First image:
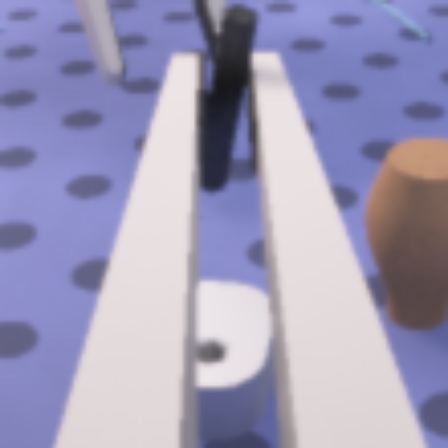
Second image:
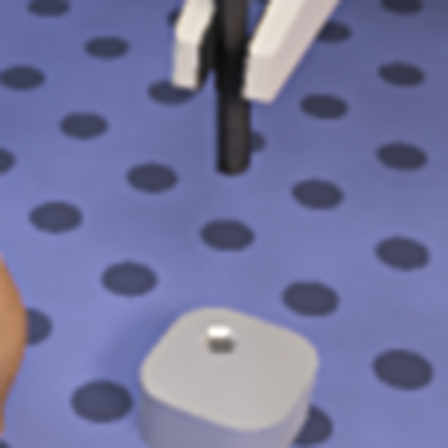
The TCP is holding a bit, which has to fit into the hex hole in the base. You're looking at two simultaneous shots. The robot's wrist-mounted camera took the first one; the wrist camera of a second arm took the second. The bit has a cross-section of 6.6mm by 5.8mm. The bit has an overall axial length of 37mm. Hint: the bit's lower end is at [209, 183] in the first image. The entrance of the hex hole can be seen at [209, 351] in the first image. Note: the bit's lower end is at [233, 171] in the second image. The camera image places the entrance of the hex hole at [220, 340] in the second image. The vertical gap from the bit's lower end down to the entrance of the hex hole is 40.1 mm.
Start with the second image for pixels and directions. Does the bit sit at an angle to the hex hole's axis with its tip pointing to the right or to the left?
right
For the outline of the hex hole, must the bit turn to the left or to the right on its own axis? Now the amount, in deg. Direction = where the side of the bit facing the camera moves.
Hard to tell from this view: somewhere between 21 degrees left and 24 degrees right. A closer look or another angle would help.
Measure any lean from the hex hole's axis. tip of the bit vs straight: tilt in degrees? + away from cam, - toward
-12°
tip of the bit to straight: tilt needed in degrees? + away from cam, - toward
+12°
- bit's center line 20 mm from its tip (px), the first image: [225, 95]
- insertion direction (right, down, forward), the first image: [0.04, 0.93, 0.37]
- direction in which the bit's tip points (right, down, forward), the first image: [-0.14, 0.84, 0.52]
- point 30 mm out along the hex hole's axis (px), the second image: [236, 218]
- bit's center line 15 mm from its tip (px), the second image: [232, 86]
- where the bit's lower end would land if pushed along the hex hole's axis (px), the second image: [212, 341]
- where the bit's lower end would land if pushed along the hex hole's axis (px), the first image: [217, 348]
